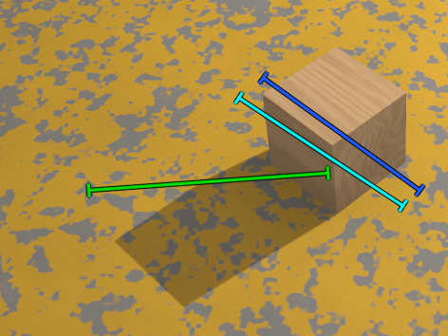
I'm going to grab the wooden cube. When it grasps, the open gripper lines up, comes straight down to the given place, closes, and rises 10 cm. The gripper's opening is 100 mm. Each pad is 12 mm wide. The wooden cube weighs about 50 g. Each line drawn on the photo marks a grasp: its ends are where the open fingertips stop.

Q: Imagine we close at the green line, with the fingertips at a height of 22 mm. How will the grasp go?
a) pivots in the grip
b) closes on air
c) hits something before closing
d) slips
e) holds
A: c
